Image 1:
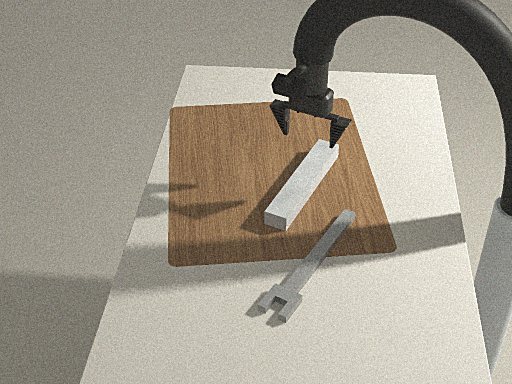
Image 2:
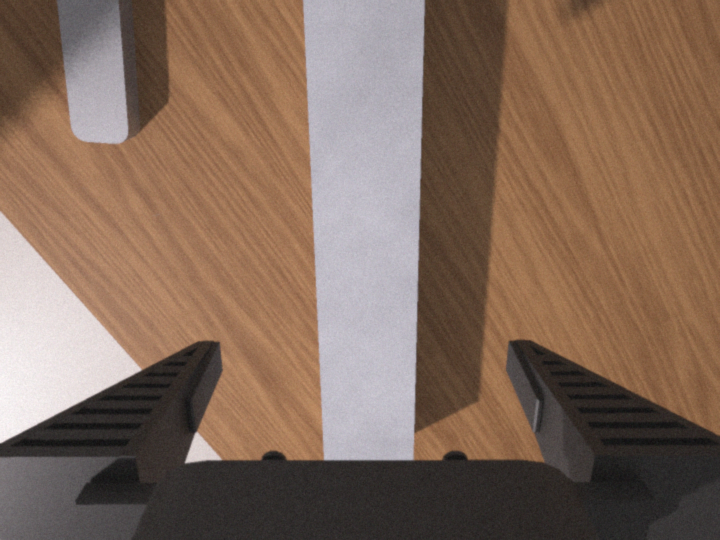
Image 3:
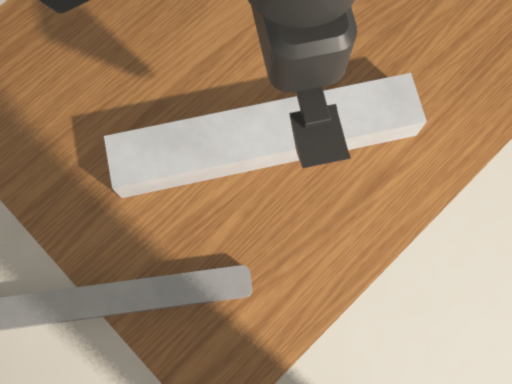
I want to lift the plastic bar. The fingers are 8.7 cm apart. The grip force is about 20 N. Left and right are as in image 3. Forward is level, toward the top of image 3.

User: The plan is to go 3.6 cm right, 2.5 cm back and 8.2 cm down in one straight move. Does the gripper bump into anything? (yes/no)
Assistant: yes
